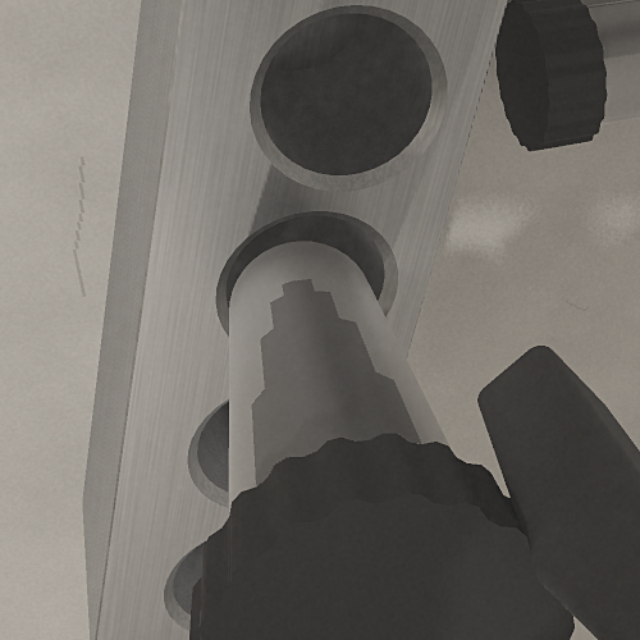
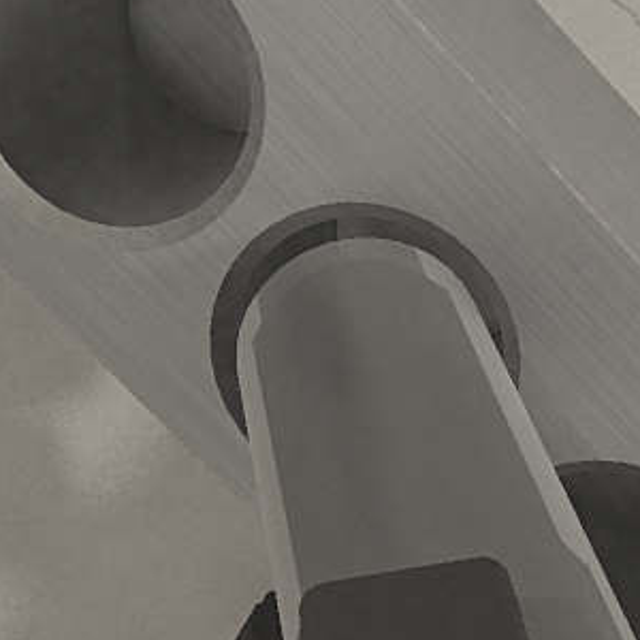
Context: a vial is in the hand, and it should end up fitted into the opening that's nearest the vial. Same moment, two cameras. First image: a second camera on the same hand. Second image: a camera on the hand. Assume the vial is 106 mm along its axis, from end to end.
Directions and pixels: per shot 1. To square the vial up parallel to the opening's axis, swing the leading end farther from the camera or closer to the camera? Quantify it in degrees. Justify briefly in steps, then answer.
If it were straight, the vial would be seen about 37° from end-on
It's seen about 16° from end-on
Its rear end leans 37 - 16 = 21° closer to the camera, so its leading end points farther from the camera
Final answer: 21 degrees closer
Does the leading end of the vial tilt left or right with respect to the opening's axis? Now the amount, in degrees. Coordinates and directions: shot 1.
1 degree right
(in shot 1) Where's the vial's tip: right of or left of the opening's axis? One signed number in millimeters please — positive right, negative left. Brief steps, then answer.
Leading end at (302, 309), opening at (309, 291)
Gap along the axis ≈ 4.0 mm
Pushed straight in, it lands at (297, 296)
Its miss has a component of 13.1 px left
Scale that way ≈ 5.81 px/mm
Offset = 13.1 / 5.81 = 2.3 mm
Final answer: -2.3
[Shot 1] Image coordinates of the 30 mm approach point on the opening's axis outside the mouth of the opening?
(349, 399)
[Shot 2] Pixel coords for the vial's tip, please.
(360, 350)
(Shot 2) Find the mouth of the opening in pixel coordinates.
(363, 357)
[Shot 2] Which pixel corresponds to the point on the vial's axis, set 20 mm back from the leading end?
(389, 441)
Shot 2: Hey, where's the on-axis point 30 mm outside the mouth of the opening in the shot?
(287, 471)
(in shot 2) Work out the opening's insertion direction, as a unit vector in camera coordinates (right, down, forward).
[0.11, -0.39, 0.92]
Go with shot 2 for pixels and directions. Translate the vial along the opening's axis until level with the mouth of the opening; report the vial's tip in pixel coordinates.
(369, 337)
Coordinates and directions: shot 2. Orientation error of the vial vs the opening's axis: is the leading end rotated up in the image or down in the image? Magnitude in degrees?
6 degrees up
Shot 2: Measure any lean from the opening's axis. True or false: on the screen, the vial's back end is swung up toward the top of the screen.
False
